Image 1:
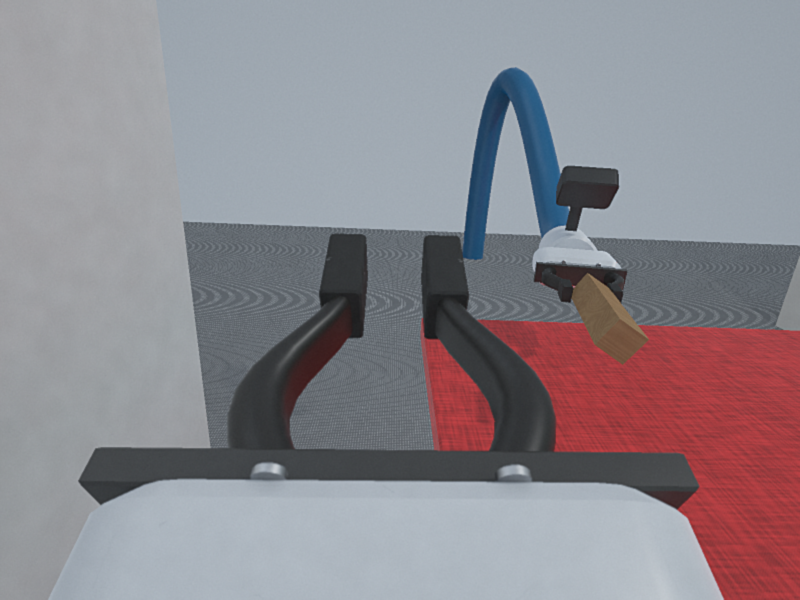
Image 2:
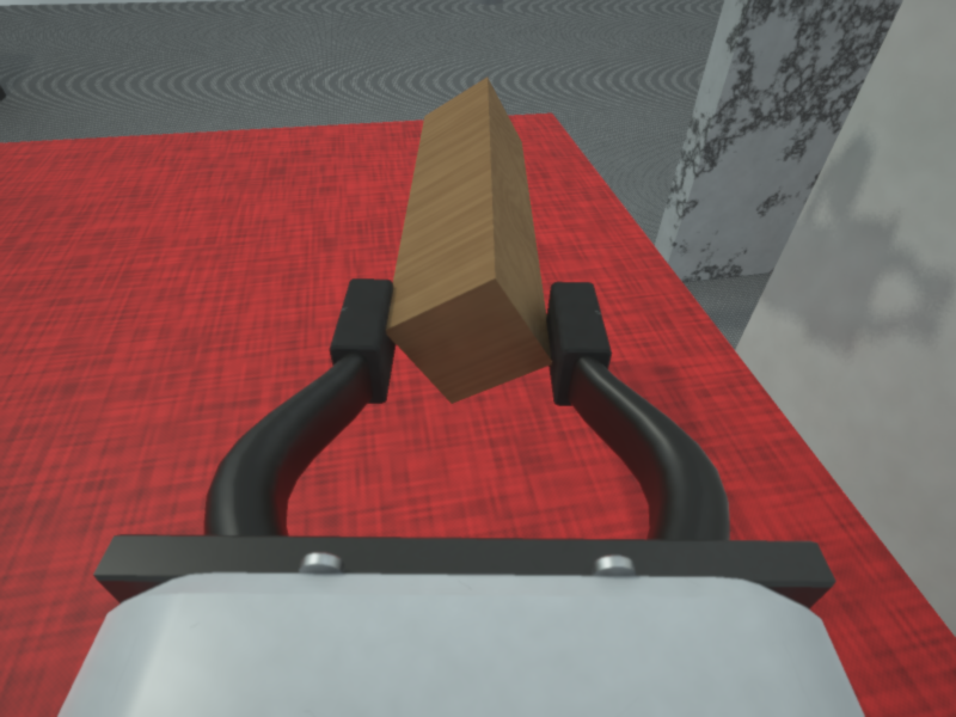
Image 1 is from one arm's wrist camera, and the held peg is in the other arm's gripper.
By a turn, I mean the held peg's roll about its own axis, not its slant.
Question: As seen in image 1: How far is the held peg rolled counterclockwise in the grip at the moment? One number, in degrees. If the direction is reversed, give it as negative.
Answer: -31.3
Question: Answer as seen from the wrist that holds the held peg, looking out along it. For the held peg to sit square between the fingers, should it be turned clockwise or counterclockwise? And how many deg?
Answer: 31.3 degrees clockwise
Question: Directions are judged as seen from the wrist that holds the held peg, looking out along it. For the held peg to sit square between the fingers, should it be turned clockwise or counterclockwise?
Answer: Clockwise
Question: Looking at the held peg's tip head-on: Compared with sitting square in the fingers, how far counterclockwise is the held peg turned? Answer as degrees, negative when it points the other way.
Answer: -31.3
